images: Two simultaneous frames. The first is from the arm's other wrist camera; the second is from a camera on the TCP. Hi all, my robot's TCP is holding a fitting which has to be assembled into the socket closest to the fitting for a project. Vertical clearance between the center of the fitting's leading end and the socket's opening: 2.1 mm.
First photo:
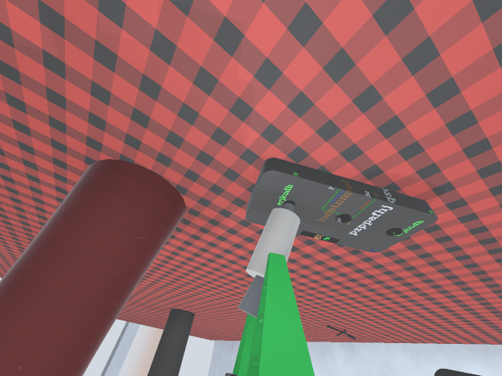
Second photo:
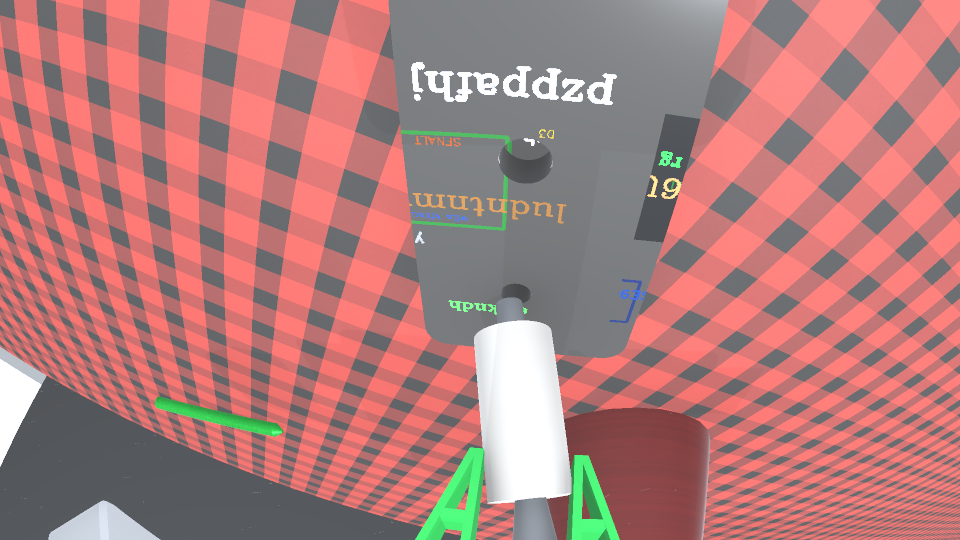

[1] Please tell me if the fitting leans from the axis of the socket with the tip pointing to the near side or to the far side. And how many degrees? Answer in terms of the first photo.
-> 5 deg to the near side

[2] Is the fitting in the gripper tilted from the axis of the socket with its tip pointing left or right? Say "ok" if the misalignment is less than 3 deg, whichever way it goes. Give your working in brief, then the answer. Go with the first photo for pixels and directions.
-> Tip at (289, 205)
50 mm back along its center line: (251, 306)
If it were straight, that would be at (292, 316)
The difference has a component of 42.1 px left
At about 2.7 px/mm, that's 42.1 / 2.7 = 15.6 mm
Its back end leans asin(15.6 / 50) = 18° that way, so its tip points right
=> Right

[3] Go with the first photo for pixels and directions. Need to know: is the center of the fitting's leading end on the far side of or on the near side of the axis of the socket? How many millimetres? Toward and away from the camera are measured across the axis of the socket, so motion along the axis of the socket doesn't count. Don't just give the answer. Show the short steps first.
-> The first photo: tip at (289, 205), socket at (289, 204)
The second photo: tip at (508, 303), socket at (515, 294)
Let g be the gap along the axis, d the offset away from the first photo's camera, and s the offset to the right in the first photo
s ≈ 0.0 mm
In the first photo it looks 0.8 mm out along the axis: 0.77 g + 0.64 d = 0.8
In the second photo it looks -1.2 mm across the axis (right is positive): 0.91 d - 0.41 s = -1.2
Solving: g = 2.1 mm, d = -1.3 mm
=> 1.3 mm to the near side
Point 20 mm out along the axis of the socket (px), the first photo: (290, 237)
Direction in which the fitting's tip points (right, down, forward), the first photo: [0.41, -0.74, 0.53]
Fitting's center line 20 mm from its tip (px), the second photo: (519, 398)
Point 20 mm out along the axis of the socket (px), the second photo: (507, 377)
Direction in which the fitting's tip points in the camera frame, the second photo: [-0.08, -0.87, 0.49]
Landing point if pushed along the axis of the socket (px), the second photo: (509, 295)
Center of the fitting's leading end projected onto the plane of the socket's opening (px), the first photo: (289, 202)
